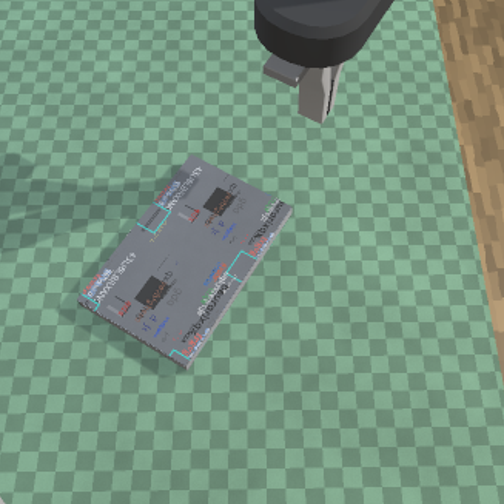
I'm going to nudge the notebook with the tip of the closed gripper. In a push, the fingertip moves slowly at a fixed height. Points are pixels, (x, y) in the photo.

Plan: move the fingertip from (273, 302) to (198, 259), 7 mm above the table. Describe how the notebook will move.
It slides along with almost no turn.
